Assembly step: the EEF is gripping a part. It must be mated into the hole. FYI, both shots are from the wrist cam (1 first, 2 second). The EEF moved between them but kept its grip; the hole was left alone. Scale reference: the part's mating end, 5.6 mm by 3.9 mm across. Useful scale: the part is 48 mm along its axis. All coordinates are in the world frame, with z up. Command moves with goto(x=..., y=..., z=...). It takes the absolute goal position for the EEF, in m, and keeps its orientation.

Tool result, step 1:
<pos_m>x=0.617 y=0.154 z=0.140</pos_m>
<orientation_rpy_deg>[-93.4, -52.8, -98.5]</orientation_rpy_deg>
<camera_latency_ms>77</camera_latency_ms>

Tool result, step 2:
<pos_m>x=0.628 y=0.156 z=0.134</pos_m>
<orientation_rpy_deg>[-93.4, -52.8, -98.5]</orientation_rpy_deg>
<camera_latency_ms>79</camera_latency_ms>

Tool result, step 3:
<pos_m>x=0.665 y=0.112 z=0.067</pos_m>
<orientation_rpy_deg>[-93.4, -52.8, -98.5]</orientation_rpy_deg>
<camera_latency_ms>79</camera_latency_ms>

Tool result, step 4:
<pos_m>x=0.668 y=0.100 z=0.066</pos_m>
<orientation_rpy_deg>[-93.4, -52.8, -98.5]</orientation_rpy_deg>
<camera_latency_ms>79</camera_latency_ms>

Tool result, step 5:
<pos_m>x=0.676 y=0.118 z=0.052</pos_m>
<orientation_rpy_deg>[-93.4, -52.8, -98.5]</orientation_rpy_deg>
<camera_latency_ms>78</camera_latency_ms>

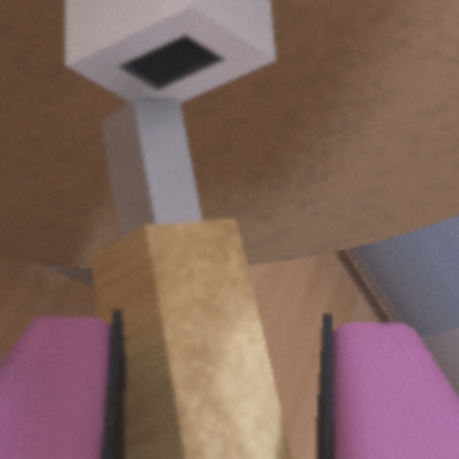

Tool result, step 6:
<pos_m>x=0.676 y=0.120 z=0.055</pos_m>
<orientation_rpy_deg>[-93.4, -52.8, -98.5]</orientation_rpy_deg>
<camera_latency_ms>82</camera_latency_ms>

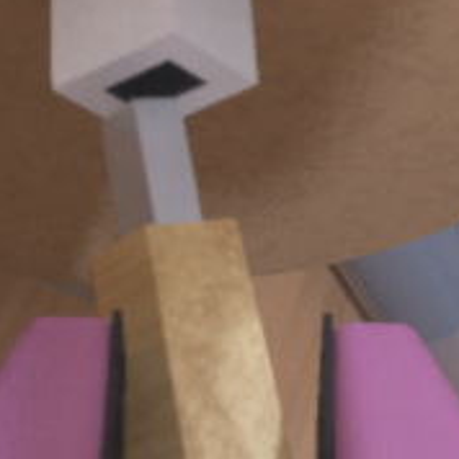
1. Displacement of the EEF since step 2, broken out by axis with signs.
x=0.048 y=-0.036 z=-0.079
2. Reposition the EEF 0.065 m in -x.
goto(x=0.611, y=0.120, z=0.055)
